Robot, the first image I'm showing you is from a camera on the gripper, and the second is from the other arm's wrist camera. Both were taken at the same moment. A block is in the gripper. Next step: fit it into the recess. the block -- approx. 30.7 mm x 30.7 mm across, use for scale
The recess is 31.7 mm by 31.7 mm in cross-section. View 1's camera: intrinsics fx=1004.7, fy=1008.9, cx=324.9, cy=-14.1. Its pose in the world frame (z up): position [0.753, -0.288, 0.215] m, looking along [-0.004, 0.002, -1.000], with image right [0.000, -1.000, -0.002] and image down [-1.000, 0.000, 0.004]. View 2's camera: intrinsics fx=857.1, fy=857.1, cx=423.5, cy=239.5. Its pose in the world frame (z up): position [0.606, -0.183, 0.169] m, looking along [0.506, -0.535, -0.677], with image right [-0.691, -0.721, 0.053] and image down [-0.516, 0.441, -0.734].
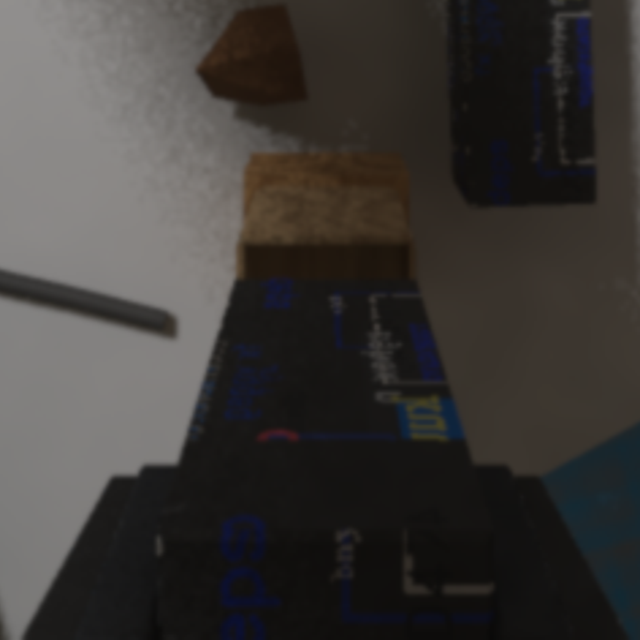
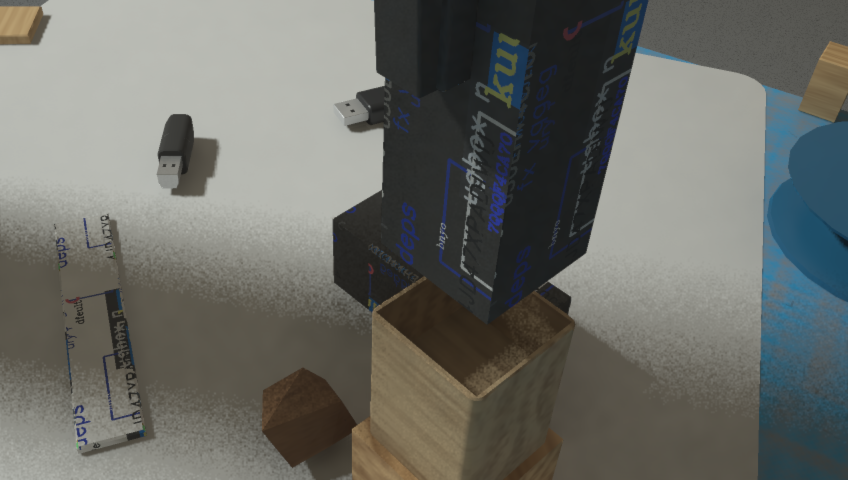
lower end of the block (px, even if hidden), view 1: [325, 368]
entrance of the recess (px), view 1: [325, 326]
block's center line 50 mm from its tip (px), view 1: [325, 527]
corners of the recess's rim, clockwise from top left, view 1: [242, 243], [409, 243], [408, 410], [242, 410]
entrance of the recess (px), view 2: [474, 316]
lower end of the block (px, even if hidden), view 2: [483, 250]
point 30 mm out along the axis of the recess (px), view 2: [487, 218]
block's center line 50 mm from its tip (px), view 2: [512, 38]
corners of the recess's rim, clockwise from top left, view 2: [375, 311], [472, 249], [572, 322], [476, 396]
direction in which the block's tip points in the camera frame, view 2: [-0.05, 0.74, 0.67]
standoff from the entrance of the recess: 20.9 mm
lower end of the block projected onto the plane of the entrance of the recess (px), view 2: [474, 316]
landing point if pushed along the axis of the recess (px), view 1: [325, 326]
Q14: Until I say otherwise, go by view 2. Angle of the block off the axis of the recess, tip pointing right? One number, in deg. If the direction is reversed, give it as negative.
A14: 0.1
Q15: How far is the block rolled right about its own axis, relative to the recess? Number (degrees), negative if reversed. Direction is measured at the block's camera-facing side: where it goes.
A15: 0.0
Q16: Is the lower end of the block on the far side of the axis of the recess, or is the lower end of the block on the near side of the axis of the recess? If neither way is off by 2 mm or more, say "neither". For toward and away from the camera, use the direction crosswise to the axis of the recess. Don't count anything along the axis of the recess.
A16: neither
